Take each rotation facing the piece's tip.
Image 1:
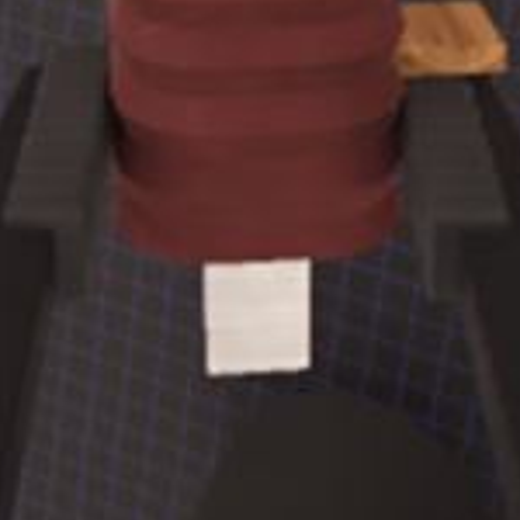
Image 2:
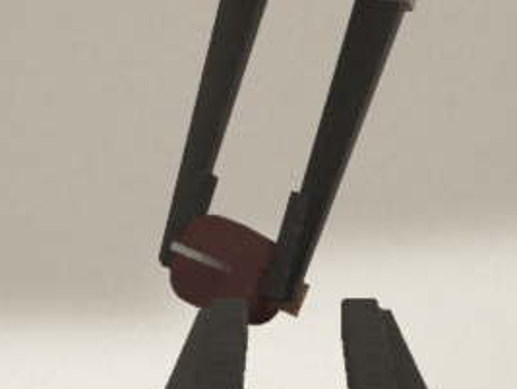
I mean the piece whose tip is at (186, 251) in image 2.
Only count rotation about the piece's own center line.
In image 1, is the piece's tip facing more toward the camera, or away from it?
Away
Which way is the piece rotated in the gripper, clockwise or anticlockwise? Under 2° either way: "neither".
Clockwise
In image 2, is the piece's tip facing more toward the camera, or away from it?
Toward
